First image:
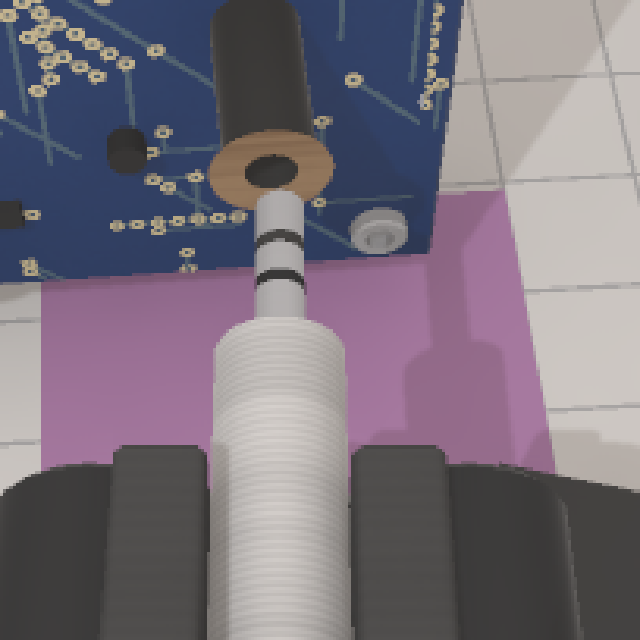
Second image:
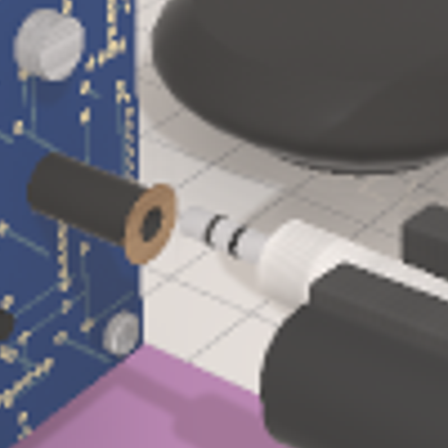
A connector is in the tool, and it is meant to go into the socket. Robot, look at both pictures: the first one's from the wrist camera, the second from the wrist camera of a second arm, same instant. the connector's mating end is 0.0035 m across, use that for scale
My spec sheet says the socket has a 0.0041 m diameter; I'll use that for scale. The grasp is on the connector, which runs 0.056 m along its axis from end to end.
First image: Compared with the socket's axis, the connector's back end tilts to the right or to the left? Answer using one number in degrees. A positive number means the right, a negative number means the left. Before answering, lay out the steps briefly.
Tip at (280, 201)
30 mm back along its center line: (279, 561)
If it were straight, that would be at (323, 571)
The difference has a component of 41.9 px to the left
At about 15.75 px/mm, that's 41.9 / 15.75 = 2.7 mm
Its back end leans asin(2.7 / 30) = 5° that way, so its tip points to the right
Answer: -5
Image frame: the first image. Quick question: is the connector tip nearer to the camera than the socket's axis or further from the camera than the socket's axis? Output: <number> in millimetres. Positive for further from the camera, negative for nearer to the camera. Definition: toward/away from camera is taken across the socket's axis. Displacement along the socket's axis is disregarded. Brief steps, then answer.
The first image: tip at (280, 201), socket at (271, 171)
The second image: tip at (186, 218), socket at (151, 224)
Let g be the gap along the axis, d the offset away from the first image's camera, and s the offset to the right in the first image
s ≈ 0.4 mm
In the first image it looks 2.2 mm out along the axis: 0.78 g + 0.63 d = 2.2
In the second image it looks -2.0 mm across the axis (down is positive): 0.73 d - 0.69 s = -2.0
Solving: g = 4.7 mm, d = -2.4 mm
Answer: -2.4
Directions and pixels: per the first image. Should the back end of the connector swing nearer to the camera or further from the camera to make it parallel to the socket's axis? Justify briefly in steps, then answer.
Tip at (280, 201)
30 mm back along its center line: (279, 561)
If it were straight, that would be at (323, 571)
The difference has a component of 12.4 px nearer to the camera
At about 6.75 px/mm, that's 12.4 / 6.75 = 1.8 mm
Its back end leans asin(1.8 / 30) = 3° that way, so its tip points further from the camera
Answer: Further
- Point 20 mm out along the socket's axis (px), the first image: (296, 395)
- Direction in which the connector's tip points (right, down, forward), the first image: [0.00, -0.83, 0.56]
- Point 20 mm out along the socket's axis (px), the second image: (300, 285)
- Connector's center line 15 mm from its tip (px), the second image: (292, 263)
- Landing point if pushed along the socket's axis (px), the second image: (152, 205)
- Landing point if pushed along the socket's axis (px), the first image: (274, 151)
